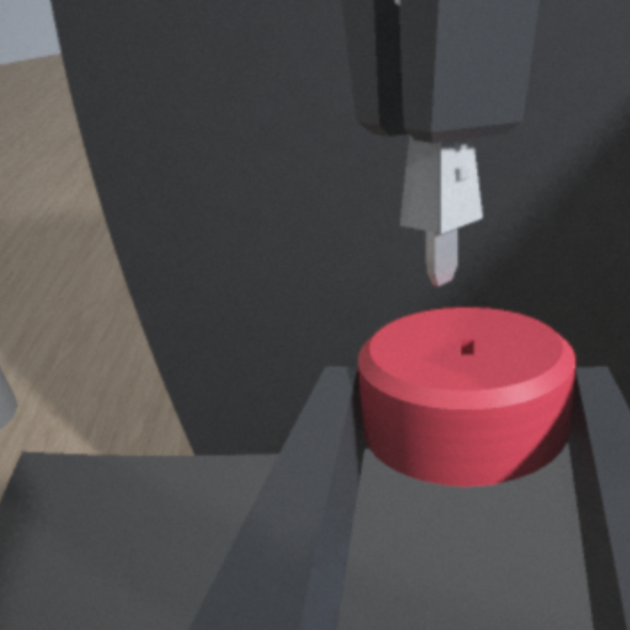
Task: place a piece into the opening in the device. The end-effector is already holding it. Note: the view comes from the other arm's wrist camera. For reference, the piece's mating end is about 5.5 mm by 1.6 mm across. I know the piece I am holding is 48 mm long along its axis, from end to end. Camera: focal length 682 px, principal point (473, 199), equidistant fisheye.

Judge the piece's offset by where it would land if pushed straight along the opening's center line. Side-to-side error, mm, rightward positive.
-3.7 mm
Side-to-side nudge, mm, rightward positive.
3.7 mm
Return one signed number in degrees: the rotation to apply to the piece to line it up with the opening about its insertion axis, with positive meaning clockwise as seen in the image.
-33
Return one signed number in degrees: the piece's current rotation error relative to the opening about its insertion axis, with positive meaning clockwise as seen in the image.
33
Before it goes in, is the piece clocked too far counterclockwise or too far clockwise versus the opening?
clockwise
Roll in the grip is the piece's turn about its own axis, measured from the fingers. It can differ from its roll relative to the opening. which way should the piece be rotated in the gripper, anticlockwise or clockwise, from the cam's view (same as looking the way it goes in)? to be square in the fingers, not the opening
clockwise
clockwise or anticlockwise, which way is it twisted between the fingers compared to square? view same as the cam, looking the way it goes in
anticlockwise
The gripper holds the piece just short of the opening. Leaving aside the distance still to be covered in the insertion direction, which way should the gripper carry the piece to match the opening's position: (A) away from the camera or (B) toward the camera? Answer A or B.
A
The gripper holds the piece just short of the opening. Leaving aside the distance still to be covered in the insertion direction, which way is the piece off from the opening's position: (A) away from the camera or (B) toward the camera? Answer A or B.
B
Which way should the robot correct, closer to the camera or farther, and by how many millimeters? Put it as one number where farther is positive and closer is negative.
+7.2 mm
